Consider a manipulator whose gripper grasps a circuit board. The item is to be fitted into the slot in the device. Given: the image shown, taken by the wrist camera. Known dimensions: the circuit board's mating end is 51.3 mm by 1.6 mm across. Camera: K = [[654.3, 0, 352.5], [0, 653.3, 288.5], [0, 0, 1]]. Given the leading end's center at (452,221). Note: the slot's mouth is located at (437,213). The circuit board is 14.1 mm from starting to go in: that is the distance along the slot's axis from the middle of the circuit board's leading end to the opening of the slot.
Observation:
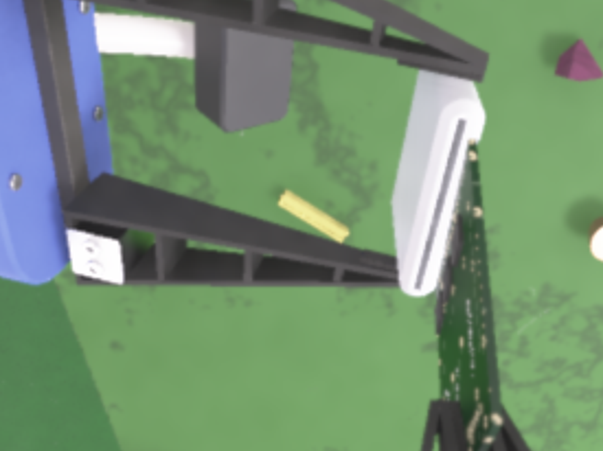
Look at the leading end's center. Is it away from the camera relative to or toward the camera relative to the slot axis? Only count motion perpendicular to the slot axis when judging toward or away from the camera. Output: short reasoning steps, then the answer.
Leading end at (452,221), slot at (437,213)
Gap along the axis ≈ 14.1 mm
Pushed straight in, it lands at (445,187)
Its miss has a component of 23.4 px toward the camera
Scale that way ≈ 3.36 px/mm
Offset = 23.4 / 3.36 = 7.0 mm
=> toward
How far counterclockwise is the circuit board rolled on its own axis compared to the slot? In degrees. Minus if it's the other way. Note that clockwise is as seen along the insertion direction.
7
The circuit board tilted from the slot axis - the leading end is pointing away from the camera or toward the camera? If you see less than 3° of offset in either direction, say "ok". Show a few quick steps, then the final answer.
Leading end at (452,221)
30 mm back along its center line: (459,337)
If it were straight, that would be at (472,312)
The difference has a component of 26.0 px away from the camera
At about 3.58 px/mm, that's 26.0 / 3.58 = 7.3 mm
Its rear end leans asin(7.3 / 30) = 14° that way, so its leading end points toward the camera
=> toward
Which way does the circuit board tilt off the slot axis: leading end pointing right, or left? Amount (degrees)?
7° right
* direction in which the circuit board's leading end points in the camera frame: [0.04, -0.83, 0.55]
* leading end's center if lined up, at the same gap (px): (444,247)
